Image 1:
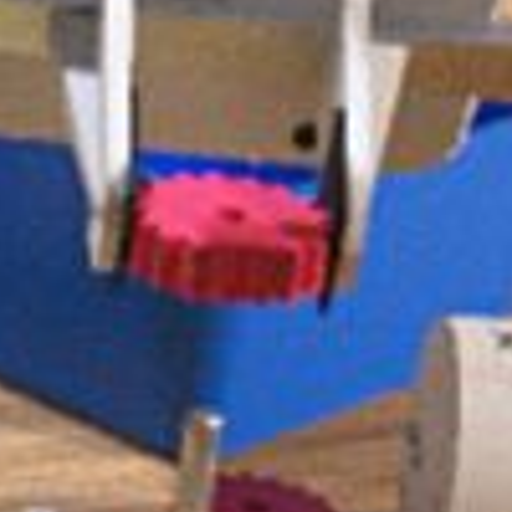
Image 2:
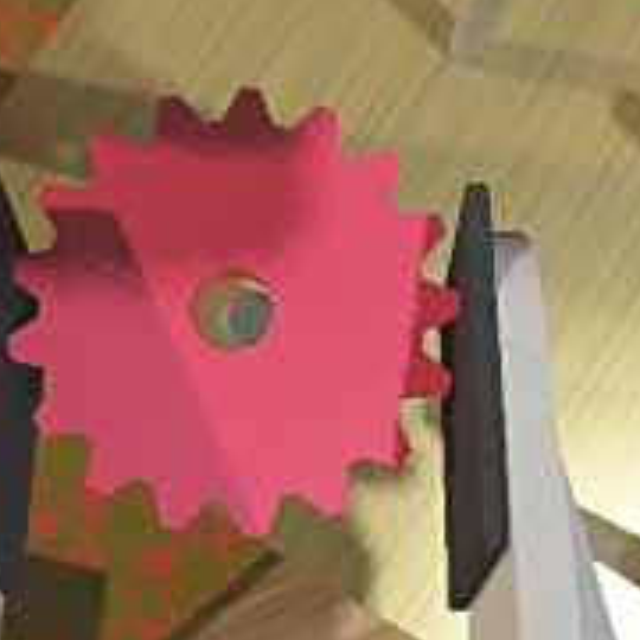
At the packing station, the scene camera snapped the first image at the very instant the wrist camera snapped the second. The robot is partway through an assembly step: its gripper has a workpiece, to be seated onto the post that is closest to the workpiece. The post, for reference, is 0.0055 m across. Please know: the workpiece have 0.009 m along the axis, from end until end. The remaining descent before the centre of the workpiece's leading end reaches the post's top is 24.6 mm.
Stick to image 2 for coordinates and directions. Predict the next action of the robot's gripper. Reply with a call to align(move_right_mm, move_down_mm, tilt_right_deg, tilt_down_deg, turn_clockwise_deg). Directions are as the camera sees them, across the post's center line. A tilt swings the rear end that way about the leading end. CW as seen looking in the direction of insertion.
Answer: align(-0.6, -1.0, 0, 1, 0)
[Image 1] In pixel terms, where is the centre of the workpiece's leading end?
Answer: (223, 266)
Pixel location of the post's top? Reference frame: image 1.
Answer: (205, 414)
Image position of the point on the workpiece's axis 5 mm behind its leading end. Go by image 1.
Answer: (228, 235)
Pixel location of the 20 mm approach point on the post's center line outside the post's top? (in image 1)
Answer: (223, 296)
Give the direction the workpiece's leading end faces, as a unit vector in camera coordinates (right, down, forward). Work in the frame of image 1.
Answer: [-0.10, 0.86, 0.51]
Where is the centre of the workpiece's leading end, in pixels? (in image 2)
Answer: (238, 316)
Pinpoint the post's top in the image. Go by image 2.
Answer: (250, 318)
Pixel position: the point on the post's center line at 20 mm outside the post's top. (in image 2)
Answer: (235, 306)
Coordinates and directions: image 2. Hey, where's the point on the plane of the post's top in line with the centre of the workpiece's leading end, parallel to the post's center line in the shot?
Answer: (256, 328)
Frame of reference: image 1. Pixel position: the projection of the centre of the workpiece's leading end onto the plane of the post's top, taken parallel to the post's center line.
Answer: (201, 411)
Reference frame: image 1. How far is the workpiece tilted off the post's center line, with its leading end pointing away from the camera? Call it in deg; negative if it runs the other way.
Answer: 1
